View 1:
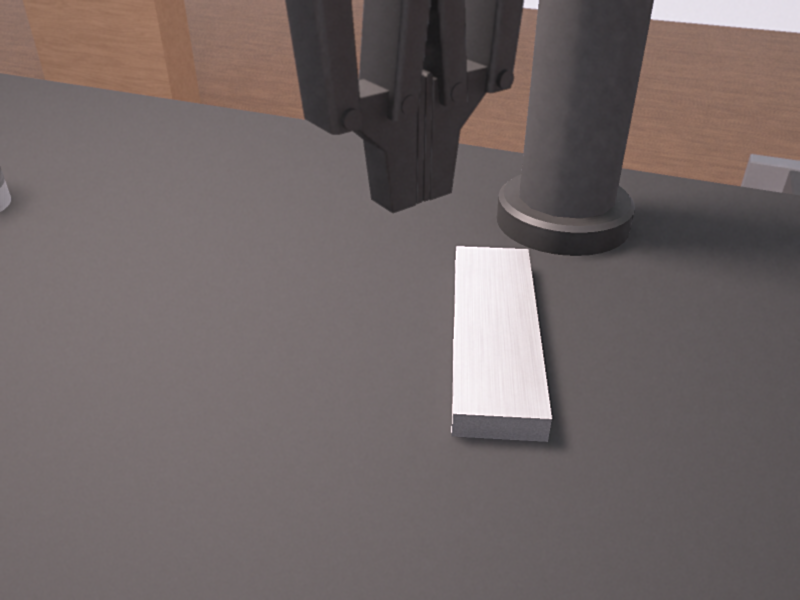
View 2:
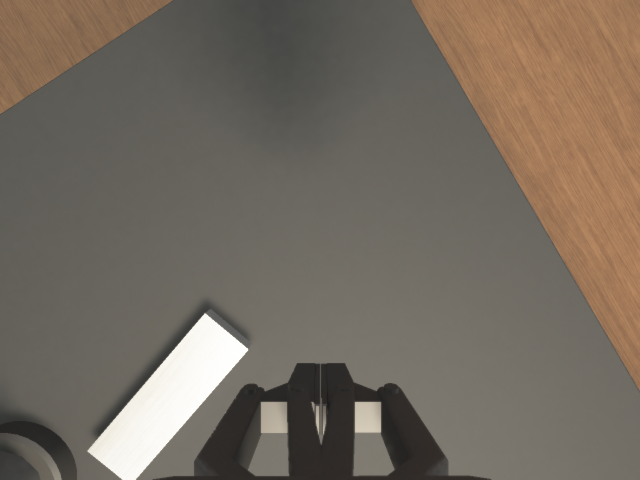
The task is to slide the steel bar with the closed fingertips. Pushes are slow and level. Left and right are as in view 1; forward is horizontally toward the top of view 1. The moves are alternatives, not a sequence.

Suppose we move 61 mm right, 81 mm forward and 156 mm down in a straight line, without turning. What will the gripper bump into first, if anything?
The steel bar

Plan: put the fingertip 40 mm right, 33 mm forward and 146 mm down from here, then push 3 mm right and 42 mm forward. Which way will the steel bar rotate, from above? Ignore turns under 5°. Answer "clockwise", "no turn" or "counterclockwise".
no turn

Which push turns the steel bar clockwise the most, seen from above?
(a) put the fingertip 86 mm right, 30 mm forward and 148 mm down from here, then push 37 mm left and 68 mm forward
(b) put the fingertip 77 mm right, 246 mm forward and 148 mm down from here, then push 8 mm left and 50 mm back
(a)

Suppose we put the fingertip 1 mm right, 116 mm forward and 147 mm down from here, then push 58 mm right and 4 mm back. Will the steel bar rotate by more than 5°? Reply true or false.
true

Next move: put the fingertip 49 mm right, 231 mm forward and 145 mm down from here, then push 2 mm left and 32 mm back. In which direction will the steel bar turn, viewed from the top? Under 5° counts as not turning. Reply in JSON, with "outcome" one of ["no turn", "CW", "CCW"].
{"outcome": "no turn"}

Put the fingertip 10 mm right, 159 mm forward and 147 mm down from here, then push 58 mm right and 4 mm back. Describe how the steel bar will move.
It slides, and turns clockwise by about 40° (seen from above).

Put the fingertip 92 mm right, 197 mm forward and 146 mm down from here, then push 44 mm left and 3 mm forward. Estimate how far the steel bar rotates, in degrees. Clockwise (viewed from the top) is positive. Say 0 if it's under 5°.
-24

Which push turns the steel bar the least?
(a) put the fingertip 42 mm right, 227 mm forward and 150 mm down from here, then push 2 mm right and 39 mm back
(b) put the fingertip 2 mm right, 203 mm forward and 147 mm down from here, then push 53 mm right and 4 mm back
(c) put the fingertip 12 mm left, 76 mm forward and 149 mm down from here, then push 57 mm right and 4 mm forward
(a)

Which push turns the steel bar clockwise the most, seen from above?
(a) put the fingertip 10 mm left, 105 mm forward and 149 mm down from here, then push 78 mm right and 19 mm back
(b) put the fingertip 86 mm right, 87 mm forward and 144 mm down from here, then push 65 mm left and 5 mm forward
(b)
